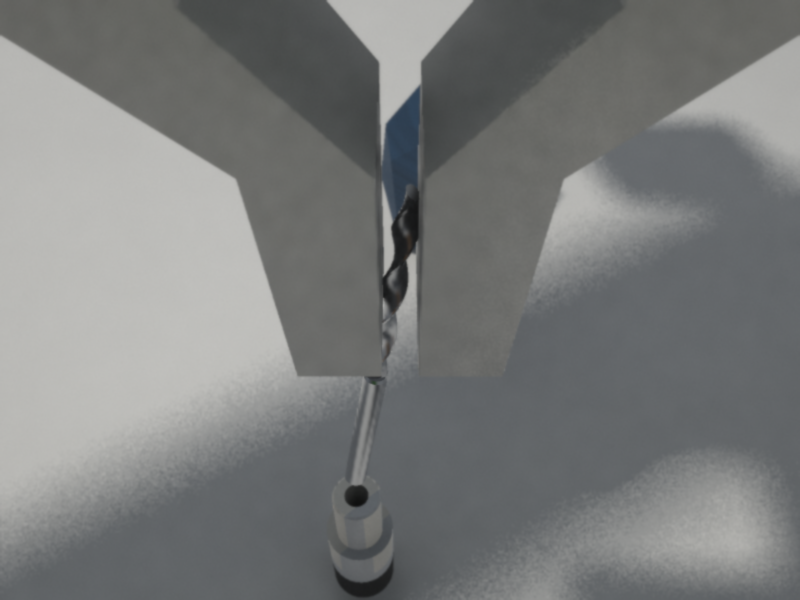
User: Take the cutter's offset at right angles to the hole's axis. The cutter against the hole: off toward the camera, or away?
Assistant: toward the camera
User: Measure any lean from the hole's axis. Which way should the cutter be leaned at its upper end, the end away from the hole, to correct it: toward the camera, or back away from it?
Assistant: Toward the camera
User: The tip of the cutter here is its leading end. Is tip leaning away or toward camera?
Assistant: toward
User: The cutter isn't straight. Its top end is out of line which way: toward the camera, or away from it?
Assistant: away
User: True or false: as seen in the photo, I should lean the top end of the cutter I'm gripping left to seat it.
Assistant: True
